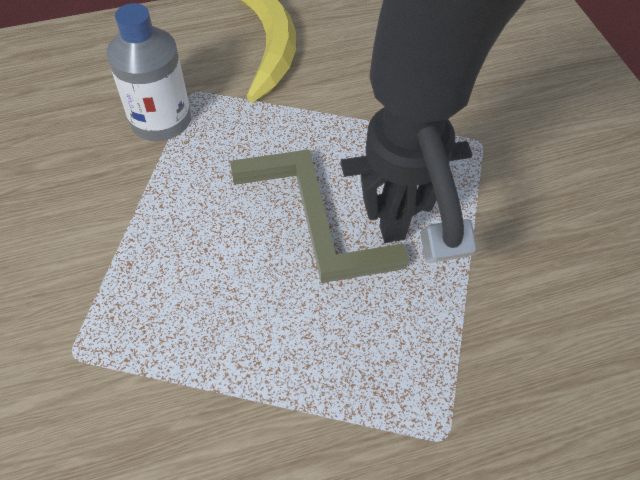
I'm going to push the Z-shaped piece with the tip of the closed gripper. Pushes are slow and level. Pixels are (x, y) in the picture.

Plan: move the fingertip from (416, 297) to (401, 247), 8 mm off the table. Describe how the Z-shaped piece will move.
It slides, and turns counterclockwise by about 10° (seen from above).
